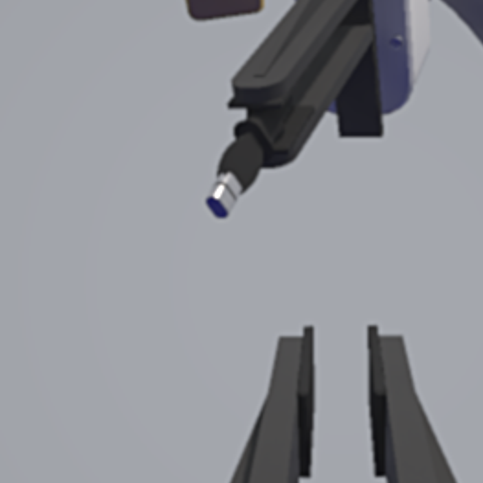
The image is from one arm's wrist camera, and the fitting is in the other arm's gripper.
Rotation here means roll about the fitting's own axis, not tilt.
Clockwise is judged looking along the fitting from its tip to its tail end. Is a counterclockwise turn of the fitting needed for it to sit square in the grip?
no
